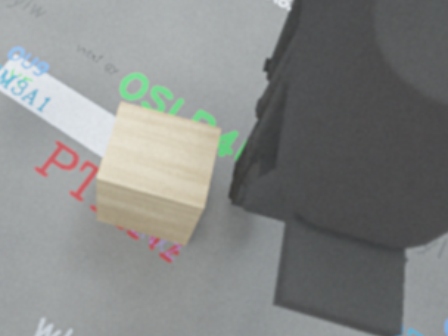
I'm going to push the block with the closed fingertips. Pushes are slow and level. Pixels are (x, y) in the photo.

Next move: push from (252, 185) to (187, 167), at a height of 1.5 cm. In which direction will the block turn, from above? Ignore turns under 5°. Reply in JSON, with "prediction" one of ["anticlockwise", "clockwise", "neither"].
{"prediction": "anticlockwise"}

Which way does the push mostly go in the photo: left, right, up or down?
left
